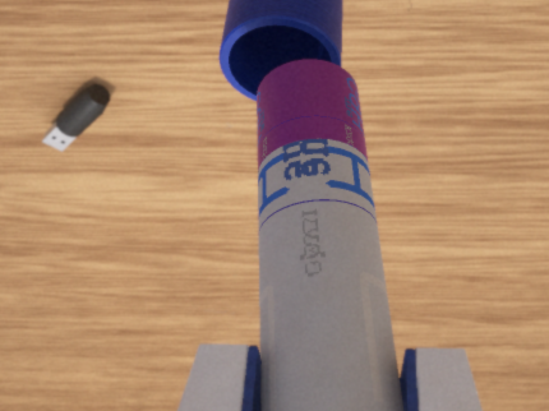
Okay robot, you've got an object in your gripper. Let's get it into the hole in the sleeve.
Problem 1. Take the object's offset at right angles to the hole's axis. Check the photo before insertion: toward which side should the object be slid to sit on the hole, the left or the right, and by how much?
The left, 6 mm
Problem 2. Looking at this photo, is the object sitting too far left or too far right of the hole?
It's sitting too far right.
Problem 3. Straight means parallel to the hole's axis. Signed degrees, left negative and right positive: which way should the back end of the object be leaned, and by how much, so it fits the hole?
-6°
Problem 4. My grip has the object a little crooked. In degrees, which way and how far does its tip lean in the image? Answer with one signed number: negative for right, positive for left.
6°
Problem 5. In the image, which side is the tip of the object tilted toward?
Left
